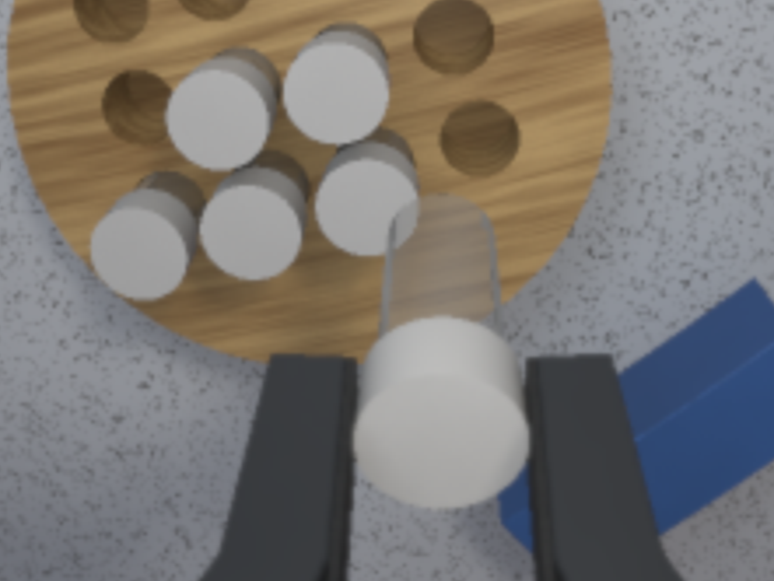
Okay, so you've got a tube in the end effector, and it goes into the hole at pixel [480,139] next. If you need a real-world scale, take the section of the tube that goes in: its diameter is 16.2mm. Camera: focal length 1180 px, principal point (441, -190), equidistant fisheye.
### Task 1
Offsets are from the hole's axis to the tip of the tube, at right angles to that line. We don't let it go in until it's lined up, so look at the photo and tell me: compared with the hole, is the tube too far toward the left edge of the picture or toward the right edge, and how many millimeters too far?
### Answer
Toward the left edge, 8 mm
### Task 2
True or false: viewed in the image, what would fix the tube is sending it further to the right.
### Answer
True
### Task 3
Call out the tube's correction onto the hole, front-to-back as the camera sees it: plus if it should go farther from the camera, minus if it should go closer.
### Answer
+5 mm
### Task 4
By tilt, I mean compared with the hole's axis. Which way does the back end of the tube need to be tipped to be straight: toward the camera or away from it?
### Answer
The back end needs to be tipped toward the camera.
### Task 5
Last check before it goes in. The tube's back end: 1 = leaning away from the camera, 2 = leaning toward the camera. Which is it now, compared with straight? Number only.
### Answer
1
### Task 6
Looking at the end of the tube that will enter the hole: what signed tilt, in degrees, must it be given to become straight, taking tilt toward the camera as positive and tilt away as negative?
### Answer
-6°
